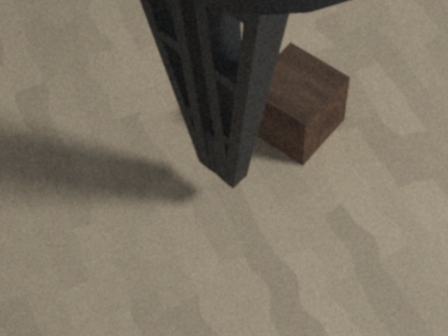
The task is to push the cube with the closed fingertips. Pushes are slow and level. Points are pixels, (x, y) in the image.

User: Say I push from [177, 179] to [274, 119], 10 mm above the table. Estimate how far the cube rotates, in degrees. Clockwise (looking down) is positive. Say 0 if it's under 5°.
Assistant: 0
